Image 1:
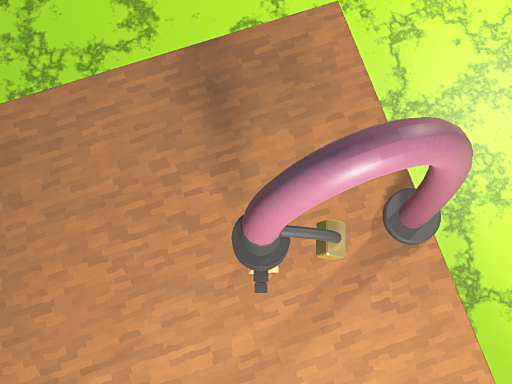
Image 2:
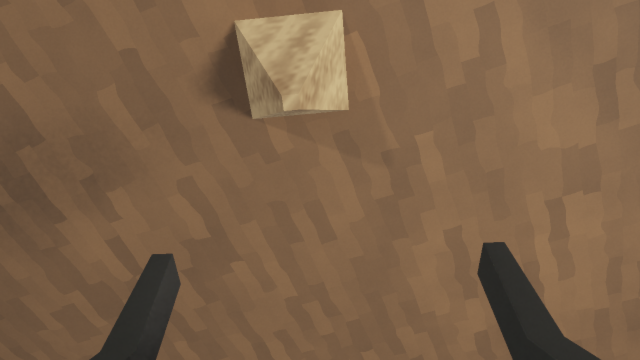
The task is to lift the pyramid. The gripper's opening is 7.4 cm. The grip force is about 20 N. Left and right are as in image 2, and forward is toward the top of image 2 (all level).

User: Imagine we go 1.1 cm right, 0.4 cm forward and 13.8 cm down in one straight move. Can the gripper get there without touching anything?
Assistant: No
